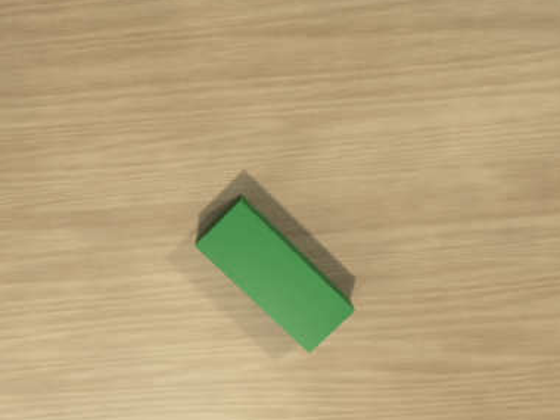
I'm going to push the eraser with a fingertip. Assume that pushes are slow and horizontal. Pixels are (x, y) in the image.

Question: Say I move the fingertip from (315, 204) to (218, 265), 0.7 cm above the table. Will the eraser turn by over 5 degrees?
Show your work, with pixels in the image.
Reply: In the image, it goes mostly left.
The center of mass is at (274, 273).
The push's line passes above the center of mass.
Pushing left, above the center of mass, turns it counterclockwise.
Answer: Yes.
